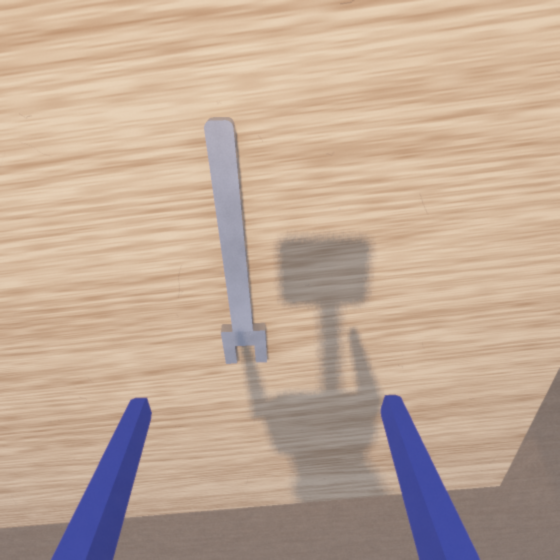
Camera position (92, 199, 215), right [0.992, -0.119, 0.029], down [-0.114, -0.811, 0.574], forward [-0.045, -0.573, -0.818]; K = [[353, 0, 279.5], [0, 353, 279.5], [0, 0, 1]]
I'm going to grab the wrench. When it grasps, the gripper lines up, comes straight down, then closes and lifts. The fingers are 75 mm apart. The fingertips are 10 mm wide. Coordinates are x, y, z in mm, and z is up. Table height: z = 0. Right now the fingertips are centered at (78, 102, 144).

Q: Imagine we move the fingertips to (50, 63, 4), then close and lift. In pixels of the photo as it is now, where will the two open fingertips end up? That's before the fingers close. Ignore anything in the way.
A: (183, 271) and (288, 271)

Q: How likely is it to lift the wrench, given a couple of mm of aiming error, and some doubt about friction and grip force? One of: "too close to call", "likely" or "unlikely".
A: likely
